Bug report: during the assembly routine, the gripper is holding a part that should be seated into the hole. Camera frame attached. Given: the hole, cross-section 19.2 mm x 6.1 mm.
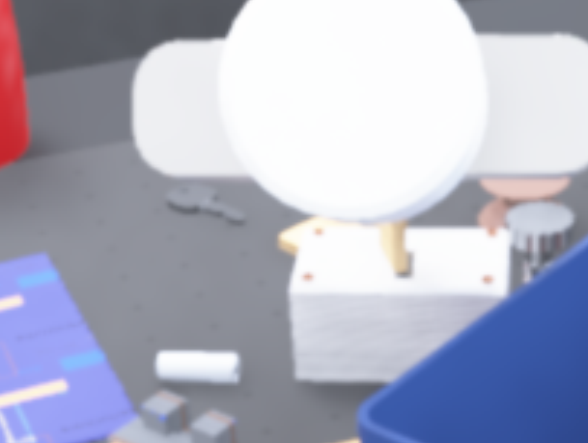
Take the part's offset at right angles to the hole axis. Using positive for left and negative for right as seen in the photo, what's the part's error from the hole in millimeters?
+4 mm
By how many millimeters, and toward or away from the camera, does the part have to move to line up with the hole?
3 mm toward the camera.
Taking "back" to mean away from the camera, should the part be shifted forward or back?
forward
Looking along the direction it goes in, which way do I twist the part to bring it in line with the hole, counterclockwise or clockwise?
Twist it 20° clockwise.
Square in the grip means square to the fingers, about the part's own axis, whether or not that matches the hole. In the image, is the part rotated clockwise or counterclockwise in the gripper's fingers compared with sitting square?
counterclockwise
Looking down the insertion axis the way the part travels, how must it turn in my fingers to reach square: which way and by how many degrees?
Clockwise, 19 degrees
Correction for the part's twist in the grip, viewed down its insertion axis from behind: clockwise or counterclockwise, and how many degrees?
Clockwise 19°
